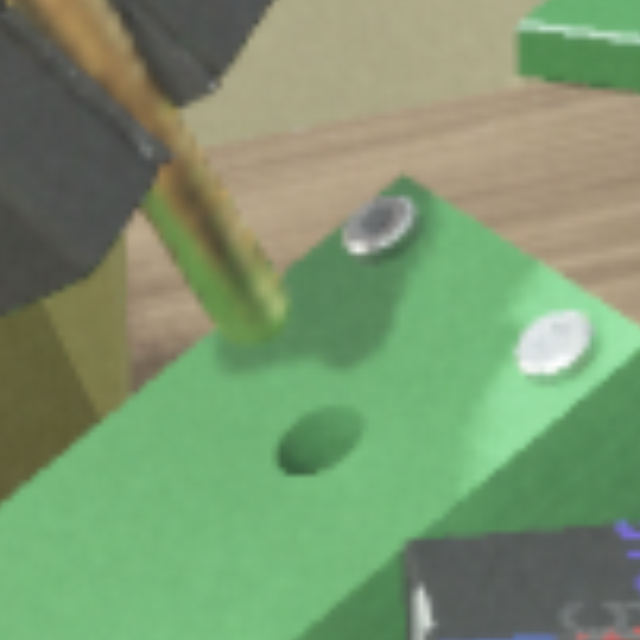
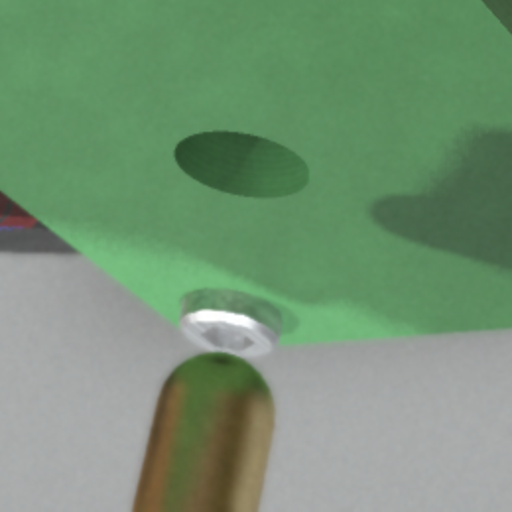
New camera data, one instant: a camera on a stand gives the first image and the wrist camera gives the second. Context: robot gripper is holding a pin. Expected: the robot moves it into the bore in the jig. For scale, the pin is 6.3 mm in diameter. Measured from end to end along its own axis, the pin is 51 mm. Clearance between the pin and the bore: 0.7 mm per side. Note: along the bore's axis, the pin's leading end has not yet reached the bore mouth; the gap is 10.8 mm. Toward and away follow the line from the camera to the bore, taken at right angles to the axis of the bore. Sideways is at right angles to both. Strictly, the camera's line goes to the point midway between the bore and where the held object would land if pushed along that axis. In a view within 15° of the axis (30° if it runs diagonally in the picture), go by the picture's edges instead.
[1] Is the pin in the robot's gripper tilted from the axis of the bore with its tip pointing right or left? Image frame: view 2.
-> Right
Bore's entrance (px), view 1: [319, 439]
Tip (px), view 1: [266, 332]
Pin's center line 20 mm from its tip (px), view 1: [152, 149]
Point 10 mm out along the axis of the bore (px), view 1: [263, 351]
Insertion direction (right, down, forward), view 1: [0.44, 0.67, 0.60]
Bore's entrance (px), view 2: [241, 165]
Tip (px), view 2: [227, 357]
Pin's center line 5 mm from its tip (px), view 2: [207, 450]
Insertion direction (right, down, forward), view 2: [0.19, -0.78, 0.60]
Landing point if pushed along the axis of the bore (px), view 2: [259, 173]
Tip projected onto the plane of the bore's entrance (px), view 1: [327, 428]

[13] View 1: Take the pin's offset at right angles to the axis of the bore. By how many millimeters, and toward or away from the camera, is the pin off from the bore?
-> 0.7 mm away from the camera.
